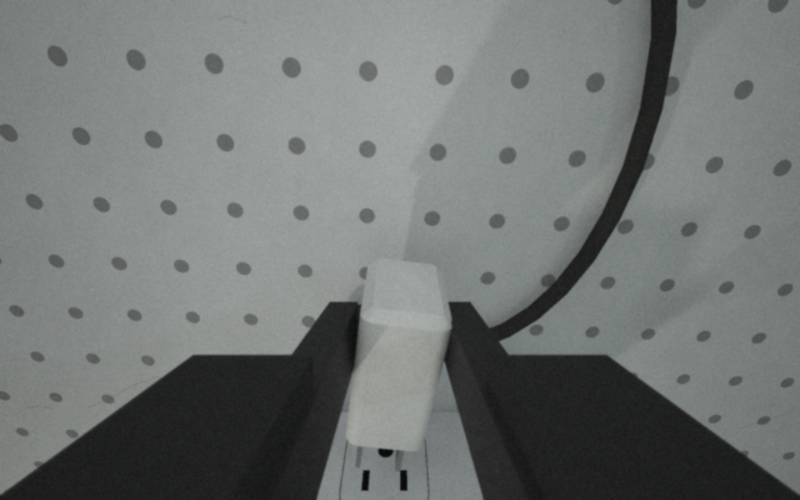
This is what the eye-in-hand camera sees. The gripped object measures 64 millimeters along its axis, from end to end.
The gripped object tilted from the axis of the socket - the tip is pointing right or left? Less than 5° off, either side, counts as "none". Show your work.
Tip at x=378, y=446
50 mm back along its center line: x=400, y=326
If it were straight, that would be at x=374, y=323
The difference has a component of 25.3 px right
At about 3.58 px/mm, that's 25.3 / 3.58 = 7.1 mm
Its rear end leans asin(7.1 / 50) = 8° that way, so its tip points left
Final answer: Left
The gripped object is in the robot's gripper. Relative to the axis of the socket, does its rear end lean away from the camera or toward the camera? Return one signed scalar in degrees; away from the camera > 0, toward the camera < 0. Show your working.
Tip at x=378, y=446
50 mm back along its center line: x=400, y=326
If it were straight, that would be at x=374, y=323
The difference has a component of 2.0 px toward the camera
At about 2.14 px/mm, that's 2.0 / 2.14 = 0.9 mm
Its rear end leans asin(0.9 / 50) = 1° that way, so its tip points away from the camera
Final answer: -1
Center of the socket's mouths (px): x=385, y=465
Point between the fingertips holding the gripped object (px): x=399, y=326
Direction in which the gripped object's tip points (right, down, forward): [-0.14, 0.89, 0.42]
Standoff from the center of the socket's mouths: 9.5 mm
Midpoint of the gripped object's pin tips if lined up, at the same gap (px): x=384, y=446
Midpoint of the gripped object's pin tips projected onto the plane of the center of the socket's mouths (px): x=379, y=465
